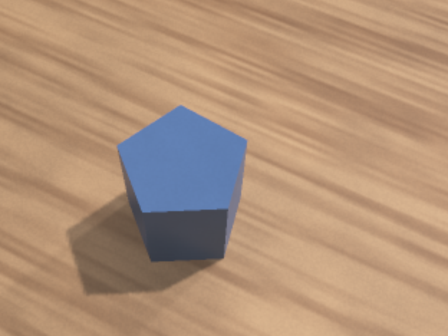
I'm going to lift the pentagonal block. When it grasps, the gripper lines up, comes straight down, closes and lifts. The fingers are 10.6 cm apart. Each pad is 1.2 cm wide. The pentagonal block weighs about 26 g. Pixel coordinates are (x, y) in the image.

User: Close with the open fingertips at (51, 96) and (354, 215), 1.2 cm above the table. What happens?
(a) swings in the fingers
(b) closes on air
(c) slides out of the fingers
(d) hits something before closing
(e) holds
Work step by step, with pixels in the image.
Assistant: Way in: clear.
The fingers overlap it by 2.1 cm from their tips.
Width at the pads: 2.5 cm
Once gripped, the pads press on it about 20° from head-on.
Weight: about 26 g
Center of mass: (184, 190), 1.4 cm horizontally from the middle of where it's gripped
The pads can hold that.
Answer: e
